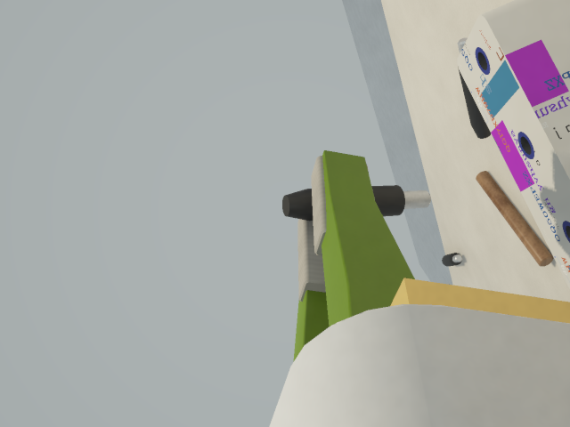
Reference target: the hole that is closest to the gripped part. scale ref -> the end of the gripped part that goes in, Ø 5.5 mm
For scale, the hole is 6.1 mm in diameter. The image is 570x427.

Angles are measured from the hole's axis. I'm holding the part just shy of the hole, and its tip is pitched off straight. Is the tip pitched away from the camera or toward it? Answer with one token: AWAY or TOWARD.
AWAY

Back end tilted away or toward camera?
toward

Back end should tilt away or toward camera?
away

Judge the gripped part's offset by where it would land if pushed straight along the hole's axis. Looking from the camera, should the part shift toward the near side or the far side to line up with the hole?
Near side

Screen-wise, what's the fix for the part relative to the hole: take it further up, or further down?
Take it further up on the screen.

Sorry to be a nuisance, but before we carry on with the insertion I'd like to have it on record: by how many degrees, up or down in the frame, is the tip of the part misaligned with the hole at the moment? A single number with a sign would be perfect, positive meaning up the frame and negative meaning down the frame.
-17°

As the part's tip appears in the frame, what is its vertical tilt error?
Tip tilted down

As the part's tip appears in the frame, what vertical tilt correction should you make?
Tip tilted up
